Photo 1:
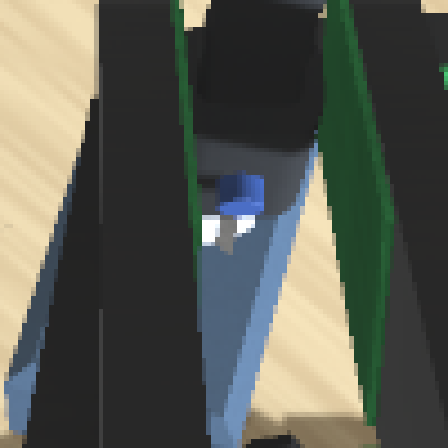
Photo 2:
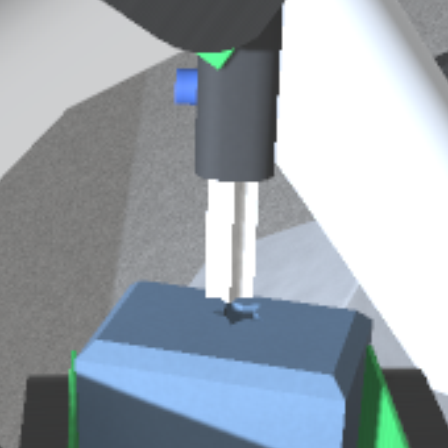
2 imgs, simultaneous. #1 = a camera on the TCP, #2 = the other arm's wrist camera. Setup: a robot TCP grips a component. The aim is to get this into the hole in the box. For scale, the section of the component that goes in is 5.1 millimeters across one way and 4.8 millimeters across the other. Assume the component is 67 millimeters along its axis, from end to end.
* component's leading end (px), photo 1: x=220, y=227
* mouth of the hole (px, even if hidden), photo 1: x=133, y=229
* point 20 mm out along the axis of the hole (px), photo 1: x=140, y=146
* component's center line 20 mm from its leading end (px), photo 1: x=237, y=140
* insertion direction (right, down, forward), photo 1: [-0.06, 0.41, 0.91]
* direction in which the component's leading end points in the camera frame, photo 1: [-0.06, 0.41, 0.91]
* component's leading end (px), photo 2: x=228, y=293
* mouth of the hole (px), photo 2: x=238, y=312
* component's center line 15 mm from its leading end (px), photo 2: x=234, y=159
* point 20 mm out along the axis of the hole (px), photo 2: x=246, y=143
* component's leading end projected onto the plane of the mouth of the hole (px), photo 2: x=226, y=340
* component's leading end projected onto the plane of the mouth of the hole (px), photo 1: x=216, y=248
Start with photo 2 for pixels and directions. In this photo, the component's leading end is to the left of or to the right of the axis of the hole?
left
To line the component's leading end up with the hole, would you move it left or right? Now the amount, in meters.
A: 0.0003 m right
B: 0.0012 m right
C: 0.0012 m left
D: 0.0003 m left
B
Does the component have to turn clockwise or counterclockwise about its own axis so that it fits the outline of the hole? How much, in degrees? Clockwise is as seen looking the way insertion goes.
15° clockwise
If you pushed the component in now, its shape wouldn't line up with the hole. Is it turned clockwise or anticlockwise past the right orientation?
It's turned anticlockwise past it.
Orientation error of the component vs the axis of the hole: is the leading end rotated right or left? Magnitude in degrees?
0°
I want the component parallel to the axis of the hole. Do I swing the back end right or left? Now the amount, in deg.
0°
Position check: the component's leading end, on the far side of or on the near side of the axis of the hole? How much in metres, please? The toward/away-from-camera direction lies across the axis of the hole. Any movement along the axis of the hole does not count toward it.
0.0069 m to the near side
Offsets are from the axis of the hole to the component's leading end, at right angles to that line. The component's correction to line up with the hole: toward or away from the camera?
Away
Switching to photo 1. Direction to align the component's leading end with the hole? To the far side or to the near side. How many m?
0.0006 m to the far side
